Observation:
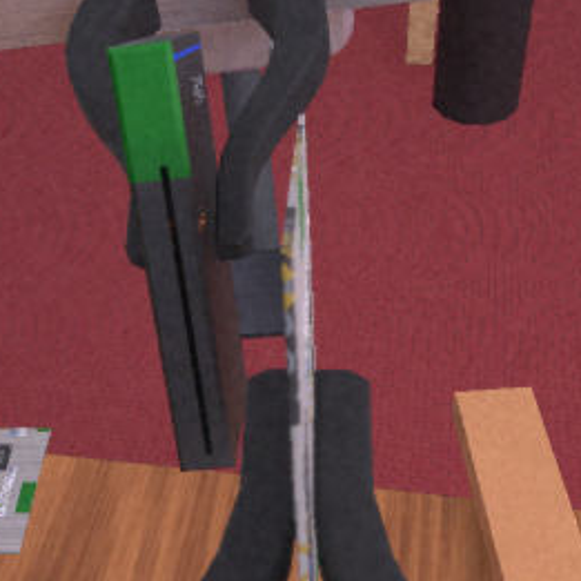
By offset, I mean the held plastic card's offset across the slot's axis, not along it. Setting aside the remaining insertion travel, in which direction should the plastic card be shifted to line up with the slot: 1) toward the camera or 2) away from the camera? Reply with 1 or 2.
2
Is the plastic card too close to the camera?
Yes.
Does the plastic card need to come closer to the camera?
No.
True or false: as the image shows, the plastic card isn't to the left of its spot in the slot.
True
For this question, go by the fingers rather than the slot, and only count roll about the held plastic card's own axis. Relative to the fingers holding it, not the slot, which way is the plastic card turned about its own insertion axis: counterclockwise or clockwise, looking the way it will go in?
Counterclockwise
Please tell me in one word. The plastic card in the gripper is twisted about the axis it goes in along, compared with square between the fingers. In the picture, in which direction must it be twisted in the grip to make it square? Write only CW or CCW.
CW
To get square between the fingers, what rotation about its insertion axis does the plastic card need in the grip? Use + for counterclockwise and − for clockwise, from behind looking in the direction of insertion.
-3°
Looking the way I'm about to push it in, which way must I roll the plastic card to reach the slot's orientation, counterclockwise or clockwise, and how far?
Counterclockwise, 3°.
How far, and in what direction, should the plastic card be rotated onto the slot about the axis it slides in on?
3 degrees counterclockwise
